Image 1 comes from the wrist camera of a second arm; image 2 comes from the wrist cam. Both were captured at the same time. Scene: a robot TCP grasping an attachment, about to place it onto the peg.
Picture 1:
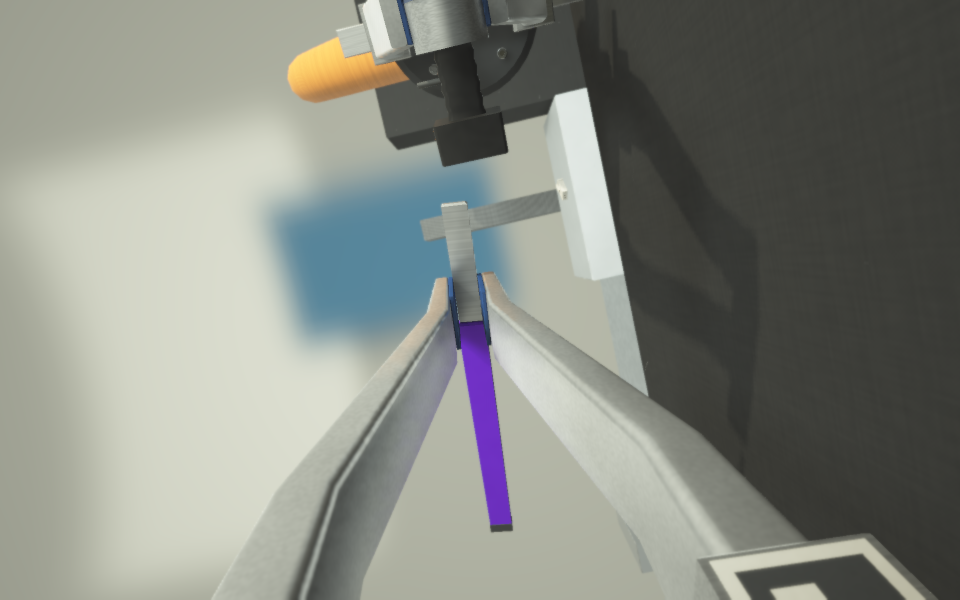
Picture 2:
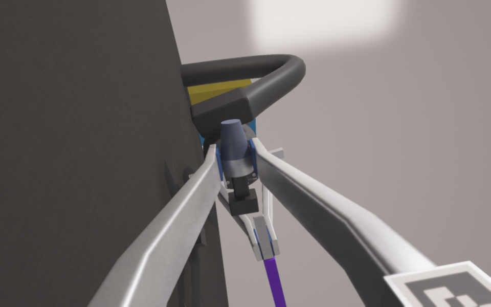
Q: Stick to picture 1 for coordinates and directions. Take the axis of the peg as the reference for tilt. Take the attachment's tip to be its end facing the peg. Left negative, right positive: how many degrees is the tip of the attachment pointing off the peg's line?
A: 5°
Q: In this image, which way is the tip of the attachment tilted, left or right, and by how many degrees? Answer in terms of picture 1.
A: Right, 5 degrees
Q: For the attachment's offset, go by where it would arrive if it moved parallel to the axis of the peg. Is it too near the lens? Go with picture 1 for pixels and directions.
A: No
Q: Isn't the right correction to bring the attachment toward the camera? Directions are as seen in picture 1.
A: Yes
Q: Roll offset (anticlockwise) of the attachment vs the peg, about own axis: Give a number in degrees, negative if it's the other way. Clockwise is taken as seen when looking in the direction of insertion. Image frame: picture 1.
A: 1
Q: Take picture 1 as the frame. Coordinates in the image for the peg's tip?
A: (453, 202)
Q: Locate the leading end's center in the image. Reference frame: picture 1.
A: (475, 155)
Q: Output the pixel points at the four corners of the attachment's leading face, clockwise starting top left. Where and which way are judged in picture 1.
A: (445, 157), (506, 143), (509, 153), (442, 167)
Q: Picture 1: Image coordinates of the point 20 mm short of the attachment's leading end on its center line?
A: (458, 77)
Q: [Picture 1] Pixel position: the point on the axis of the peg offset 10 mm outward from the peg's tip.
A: (448, 166)
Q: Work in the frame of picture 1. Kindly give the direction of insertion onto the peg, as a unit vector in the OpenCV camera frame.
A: [0.12, 0.87, 0.48]
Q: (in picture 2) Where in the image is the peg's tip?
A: (258, 216)
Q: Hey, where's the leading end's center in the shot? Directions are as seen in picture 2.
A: (244, 208)
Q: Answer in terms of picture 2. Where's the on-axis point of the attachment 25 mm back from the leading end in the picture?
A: (239, 174)
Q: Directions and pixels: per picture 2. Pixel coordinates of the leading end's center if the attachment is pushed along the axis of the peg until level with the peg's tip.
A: (248, 222)
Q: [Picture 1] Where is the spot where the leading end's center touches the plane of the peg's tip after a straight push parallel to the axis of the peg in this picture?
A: (480, 195)
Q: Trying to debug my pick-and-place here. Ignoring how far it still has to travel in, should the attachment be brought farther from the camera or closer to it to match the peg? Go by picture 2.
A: Farther
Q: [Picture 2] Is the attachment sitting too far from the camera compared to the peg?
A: No
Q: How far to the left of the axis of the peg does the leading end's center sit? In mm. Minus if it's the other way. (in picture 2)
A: 7.6
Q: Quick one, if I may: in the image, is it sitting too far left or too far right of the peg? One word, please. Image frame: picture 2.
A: left
